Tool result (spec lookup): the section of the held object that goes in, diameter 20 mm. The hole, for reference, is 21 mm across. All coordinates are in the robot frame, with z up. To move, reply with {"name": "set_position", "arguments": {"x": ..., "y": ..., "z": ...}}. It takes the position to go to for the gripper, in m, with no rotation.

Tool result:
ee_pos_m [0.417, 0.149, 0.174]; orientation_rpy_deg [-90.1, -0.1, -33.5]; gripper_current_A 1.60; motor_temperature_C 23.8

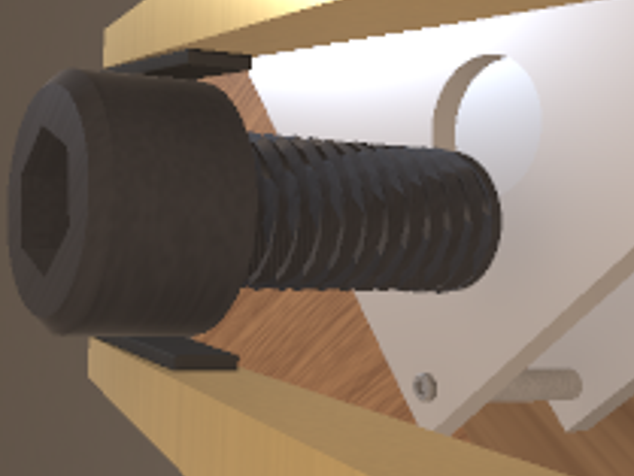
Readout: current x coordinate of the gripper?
0.417

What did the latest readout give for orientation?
[-90.1, -0.1, -33.5]

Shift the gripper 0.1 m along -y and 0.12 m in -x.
{"name": "set_position", "arguments": {"x": 0.297, "y": 0.049, "z": 0.174}}

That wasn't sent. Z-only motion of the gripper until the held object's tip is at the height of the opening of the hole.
{"name": "set_position", "arguments": {"x": 0.417, "y": 0.149, "z": 0.165}}
